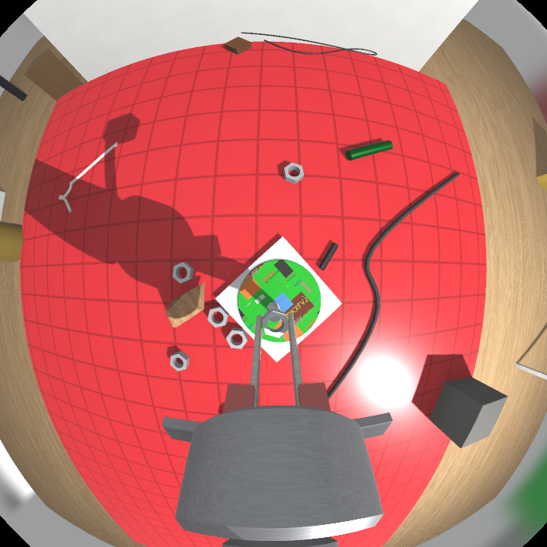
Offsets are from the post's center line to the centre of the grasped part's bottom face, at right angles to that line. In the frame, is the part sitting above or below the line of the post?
Below
